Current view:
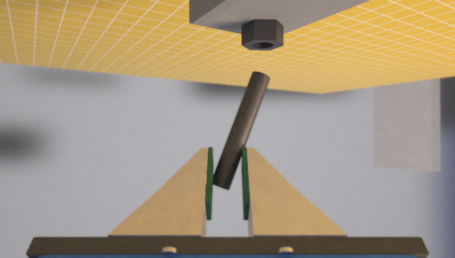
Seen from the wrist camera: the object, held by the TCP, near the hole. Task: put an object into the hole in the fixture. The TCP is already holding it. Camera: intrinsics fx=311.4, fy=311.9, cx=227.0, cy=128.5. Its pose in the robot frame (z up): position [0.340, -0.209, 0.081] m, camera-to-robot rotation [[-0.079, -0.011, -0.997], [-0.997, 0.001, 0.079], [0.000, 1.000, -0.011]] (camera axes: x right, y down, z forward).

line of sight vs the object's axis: 70.3 degrees
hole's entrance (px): (262, 45)
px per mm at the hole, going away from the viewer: 0.6

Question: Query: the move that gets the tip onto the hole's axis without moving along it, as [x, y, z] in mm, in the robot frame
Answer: [1.2, -0.5, 0.0]

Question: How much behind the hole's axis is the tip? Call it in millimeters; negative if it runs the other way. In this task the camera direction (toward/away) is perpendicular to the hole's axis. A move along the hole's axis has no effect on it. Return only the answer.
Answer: 1.2

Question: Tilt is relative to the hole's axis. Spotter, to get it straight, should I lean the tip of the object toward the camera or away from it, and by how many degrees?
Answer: Toward the camera, 10.8°
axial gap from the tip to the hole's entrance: 13.1 mm
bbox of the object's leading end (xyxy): [252, 71, 270, 80]

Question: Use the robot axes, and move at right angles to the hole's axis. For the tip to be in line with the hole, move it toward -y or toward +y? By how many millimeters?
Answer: -y, 0.5 mm
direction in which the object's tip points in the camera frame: [0.35, -0.92, 0.15]
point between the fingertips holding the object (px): (227, 156)
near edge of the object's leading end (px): (261, 72)

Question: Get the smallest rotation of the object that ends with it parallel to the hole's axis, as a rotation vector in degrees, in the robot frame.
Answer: [20, -10, 0]

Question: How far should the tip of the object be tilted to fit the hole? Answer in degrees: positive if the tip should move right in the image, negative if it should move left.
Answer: -19.6°

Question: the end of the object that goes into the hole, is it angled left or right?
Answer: right
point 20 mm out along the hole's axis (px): (262, 91)
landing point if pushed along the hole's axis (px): (261, 46)
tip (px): (261, 75)
